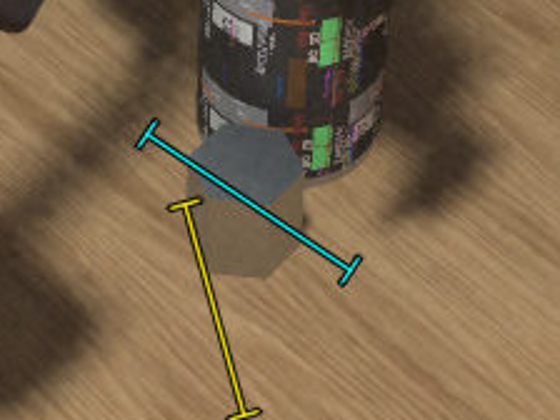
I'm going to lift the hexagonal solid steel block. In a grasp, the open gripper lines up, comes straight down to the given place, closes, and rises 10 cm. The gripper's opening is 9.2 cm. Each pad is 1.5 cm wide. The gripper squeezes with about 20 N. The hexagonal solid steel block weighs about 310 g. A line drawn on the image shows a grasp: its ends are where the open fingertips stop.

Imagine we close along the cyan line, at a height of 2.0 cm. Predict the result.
It's held firmly, and lifts cleanly.
